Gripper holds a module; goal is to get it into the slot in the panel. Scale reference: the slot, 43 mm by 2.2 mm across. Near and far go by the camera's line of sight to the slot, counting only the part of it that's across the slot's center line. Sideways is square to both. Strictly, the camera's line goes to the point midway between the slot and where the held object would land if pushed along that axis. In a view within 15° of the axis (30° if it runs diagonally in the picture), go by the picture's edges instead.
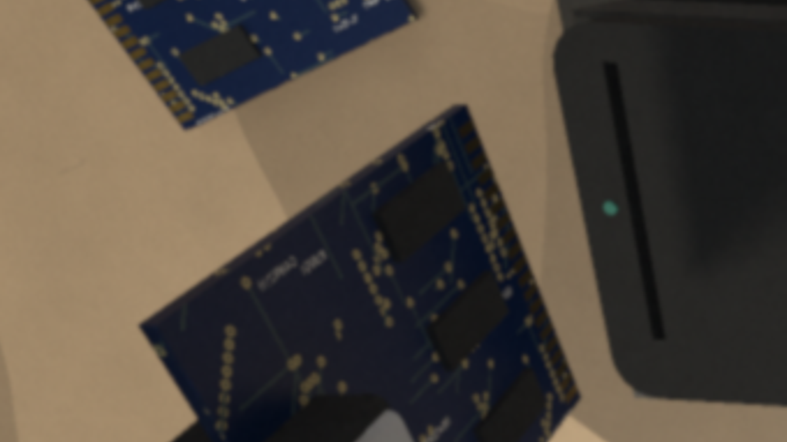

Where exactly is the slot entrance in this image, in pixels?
[635, 209]
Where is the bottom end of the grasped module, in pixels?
[523, 262]
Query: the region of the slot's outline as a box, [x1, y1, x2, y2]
[602, 61, 666, 340]
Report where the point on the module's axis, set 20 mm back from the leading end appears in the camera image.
[450, 337]
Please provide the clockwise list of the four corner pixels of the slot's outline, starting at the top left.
[602, 61], [617, 62], [666, 340], [652, 339]
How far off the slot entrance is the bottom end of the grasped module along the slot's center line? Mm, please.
28.8 mm
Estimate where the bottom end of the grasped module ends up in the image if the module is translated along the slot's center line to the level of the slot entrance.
[625, 208]
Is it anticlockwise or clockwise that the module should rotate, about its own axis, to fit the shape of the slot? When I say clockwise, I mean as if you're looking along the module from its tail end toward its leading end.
clockwise
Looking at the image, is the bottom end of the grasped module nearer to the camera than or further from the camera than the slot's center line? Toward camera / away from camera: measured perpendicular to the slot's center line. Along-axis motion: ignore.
further
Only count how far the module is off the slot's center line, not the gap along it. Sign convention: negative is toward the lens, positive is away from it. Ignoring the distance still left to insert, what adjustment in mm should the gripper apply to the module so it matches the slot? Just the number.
-1.5
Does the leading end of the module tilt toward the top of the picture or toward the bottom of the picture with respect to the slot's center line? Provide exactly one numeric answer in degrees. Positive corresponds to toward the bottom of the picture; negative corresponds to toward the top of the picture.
-10
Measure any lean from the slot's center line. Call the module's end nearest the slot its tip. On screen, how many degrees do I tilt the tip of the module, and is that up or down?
10°, down
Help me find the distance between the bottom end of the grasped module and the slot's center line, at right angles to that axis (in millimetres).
1.7
